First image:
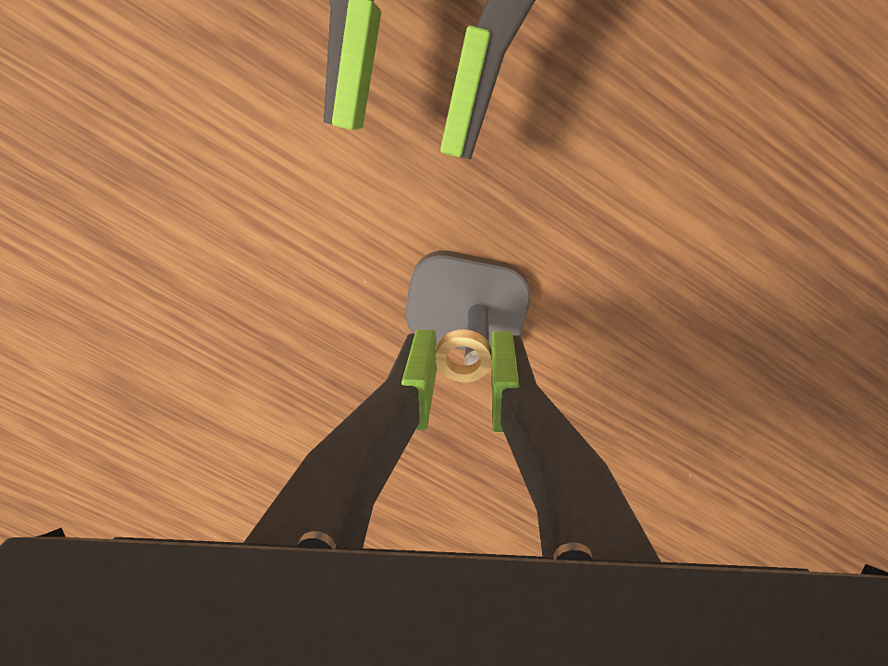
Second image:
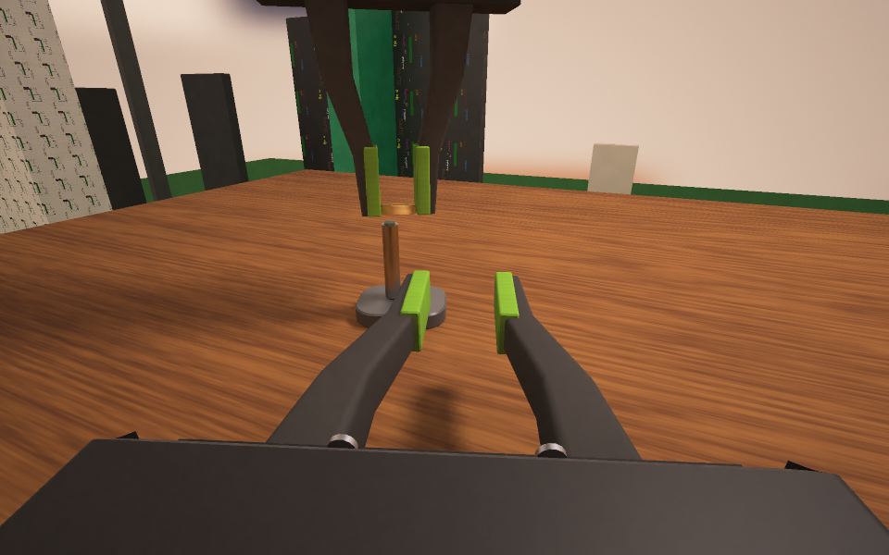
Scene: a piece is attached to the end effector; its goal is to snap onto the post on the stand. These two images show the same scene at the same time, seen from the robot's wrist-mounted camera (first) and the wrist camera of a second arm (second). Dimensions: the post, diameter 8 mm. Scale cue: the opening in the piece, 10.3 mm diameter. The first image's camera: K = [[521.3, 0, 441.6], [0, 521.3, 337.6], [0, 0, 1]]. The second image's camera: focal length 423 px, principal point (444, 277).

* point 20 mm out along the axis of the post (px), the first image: (476, 397)
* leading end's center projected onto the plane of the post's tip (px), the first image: (464, 343)
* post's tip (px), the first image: (477, 363)
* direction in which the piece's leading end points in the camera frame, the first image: [0.10, -0.57, 0.82]
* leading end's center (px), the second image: (398, 213)
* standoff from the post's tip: 5.6 mm
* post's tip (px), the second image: (389, 222)
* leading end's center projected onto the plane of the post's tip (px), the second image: (398, 225)
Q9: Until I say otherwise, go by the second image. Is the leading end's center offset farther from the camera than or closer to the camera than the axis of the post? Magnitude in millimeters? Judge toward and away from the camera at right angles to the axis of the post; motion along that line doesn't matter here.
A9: closer, 6.6 mm
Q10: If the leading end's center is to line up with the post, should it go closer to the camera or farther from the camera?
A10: farther
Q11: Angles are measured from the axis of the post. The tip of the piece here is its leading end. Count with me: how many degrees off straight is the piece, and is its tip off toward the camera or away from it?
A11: 9 degrees, toward the camera.
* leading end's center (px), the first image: (464, 351)
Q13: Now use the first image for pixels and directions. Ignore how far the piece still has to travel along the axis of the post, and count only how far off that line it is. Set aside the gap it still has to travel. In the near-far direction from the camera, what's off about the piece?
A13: It's too near the camera.
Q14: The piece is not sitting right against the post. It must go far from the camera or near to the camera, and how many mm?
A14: Far from the camera, by 6.7 mm.
